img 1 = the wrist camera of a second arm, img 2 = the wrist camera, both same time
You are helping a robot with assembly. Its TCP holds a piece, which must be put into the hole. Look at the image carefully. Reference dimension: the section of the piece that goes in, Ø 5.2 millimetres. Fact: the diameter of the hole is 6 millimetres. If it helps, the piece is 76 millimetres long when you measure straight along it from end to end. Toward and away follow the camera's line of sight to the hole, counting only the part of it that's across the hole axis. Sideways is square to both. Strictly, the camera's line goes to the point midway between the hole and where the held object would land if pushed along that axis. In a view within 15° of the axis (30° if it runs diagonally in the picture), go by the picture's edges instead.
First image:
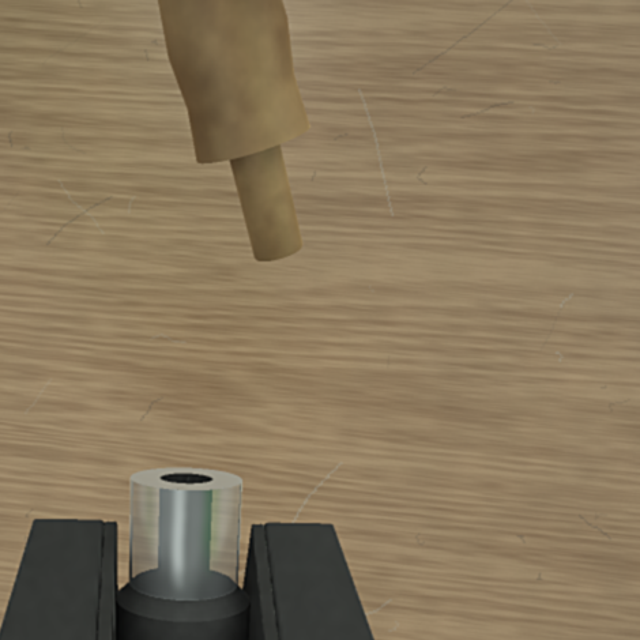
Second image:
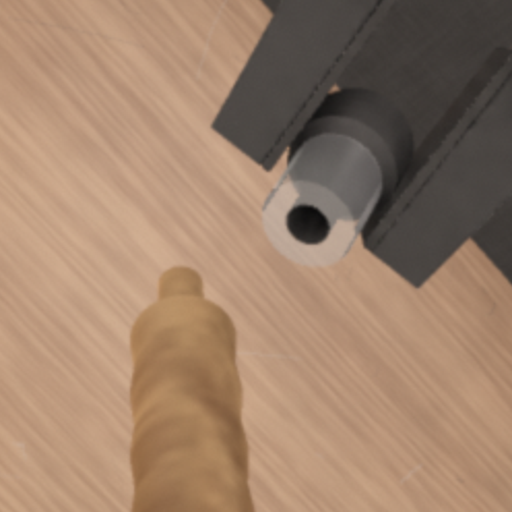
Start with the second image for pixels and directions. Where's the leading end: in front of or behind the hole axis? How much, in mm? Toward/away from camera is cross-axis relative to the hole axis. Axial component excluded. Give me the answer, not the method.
In front, 2 mm

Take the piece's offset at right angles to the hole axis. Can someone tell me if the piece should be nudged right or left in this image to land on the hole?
It should be nudged right.

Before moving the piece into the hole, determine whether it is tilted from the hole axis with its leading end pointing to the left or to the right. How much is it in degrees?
Left, 20 degrees

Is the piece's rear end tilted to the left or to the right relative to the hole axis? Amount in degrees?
Right, 20 degrees

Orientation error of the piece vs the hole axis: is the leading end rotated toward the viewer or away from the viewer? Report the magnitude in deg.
Away, 15 degrees
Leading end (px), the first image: (278, 252)
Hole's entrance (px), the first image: (186, 478)
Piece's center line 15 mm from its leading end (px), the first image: (242, 103)
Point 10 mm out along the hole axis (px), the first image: (188, 388)
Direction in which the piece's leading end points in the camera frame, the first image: [0.29, 0.83, 0.47]
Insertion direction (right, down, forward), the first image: [-0.03, 0.98, 0.21]
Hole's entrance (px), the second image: (307, 224)
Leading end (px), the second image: (180, 284)
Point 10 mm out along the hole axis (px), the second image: (281, 267)
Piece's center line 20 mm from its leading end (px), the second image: (186, 390)
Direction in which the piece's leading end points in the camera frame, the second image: [-0.05, -0.66, 0.75]
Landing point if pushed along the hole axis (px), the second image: (255, 176)
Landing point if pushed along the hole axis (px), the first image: (267, 481)

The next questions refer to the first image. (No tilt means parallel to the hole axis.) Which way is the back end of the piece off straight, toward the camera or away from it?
Toward the camera, by 18°.

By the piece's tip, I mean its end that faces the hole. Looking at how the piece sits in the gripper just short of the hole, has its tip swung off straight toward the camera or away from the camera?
Its tip has swung 18° away from the camera.

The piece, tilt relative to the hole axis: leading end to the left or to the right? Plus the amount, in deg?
Right, 17 degrees

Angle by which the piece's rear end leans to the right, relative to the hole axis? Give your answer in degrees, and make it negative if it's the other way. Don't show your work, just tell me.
-17
